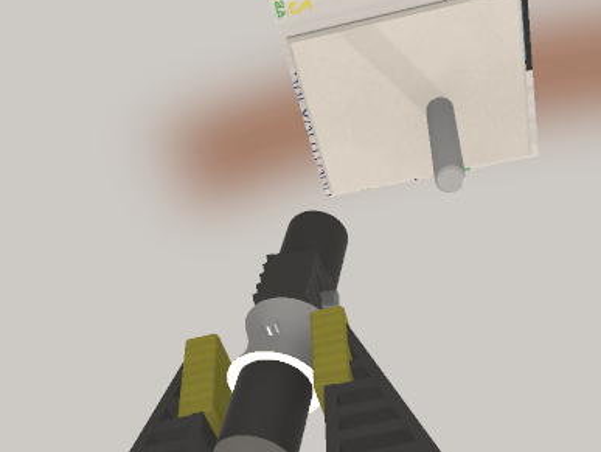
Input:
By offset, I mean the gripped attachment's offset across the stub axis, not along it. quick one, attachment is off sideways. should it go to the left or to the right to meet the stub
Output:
to the right
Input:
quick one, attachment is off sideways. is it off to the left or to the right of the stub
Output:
to the left
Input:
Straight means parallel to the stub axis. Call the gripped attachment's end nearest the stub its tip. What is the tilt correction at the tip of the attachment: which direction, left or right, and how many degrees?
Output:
Left, 9°
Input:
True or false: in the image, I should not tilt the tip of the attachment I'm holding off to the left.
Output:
False
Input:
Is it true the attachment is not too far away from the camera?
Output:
No
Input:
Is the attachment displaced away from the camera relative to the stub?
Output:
Yes
